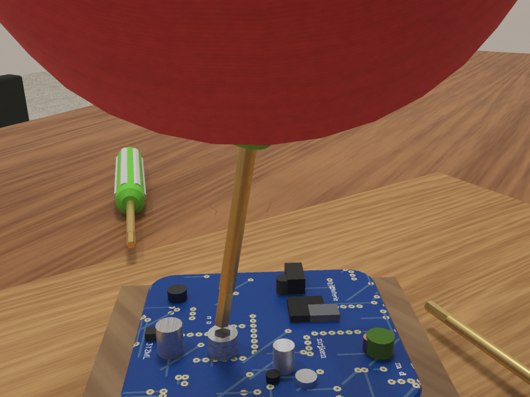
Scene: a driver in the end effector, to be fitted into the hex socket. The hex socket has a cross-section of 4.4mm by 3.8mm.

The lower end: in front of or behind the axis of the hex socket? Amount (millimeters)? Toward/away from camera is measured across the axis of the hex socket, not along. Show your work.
Lower end at (221, 324), hex socket at (222, 333)
Gap along the axis ≈ 3.2 mm
Pushed straight in, it lands at (221, 335)
Its miss has a component of 2.1 px toward the viewer
Scale that way ≈ 2.4 px/mm
Offset = 2.1 / 2.4 = 0.9 mm
=> in front, 0.9 mm
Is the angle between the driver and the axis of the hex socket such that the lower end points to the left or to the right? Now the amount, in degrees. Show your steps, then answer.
Lower end at (221, 324)
30 mm back along its center line: (238, 213)
If it were straight, that would be at (216, 211)
The difference has a component of 21.8 px to the right
At about 4.46 px/mm, that's 21.8 / 4.46 = 4.9 mm
Its top leans asin(4.9 / 30) = 9° that way, so its lower end points to the left
=> left, 9 deg
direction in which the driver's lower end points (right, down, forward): [-0.15, 0.92, 0.37]
